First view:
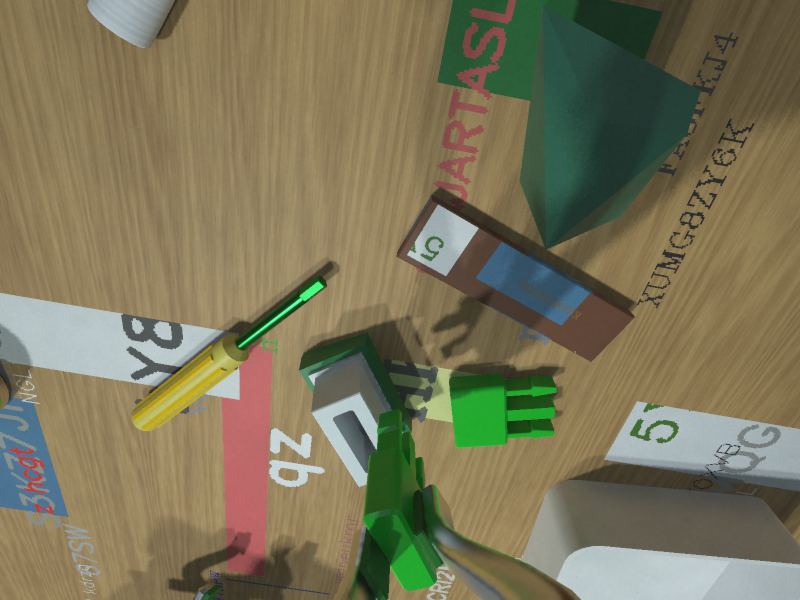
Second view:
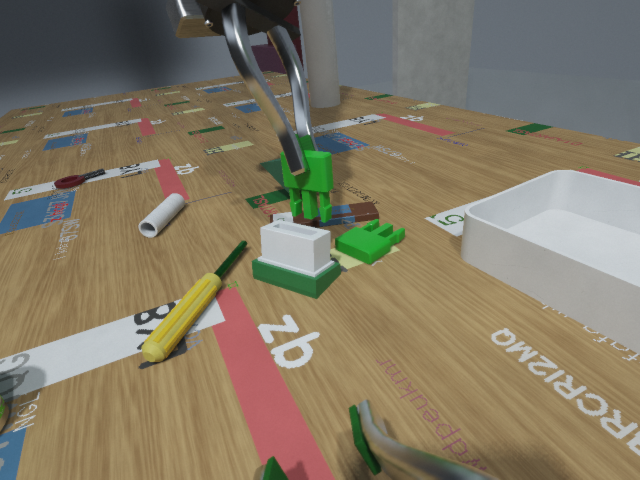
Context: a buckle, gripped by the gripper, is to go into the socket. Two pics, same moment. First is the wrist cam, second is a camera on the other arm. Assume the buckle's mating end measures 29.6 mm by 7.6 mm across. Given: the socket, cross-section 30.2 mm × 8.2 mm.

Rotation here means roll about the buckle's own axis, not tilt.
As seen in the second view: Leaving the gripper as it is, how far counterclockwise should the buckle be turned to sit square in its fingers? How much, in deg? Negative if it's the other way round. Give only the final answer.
+10
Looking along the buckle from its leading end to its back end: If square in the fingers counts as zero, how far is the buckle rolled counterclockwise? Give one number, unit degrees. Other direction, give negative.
+10
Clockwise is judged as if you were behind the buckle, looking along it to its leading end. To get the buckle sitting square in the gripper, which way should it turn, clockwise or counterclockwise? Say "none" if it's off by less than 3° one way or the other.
Counterclockwise
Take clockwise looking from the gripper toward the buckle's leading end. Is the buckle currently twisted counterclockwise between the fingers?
No
